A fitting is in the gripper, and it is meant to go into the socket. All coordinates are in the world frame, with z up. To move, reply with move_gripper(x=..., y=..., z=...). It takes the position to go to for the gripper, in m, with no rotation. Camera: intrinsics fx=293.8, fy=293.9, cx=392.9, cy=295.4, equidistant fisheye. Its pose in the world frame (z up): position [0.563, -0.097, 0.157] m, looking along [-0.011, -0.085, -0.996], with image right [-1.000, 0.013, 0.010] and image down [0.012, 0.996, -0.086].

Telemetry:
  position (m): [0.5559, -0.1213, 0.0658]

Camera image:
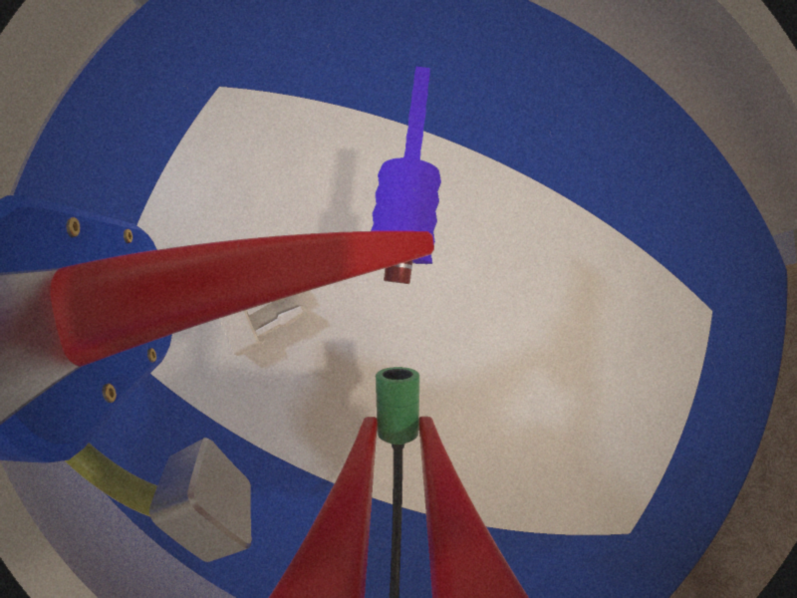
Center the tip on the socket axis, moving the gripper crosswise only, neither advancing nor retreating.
move_gripper(x=0.5558, y=-0.1213, z=0.0657)
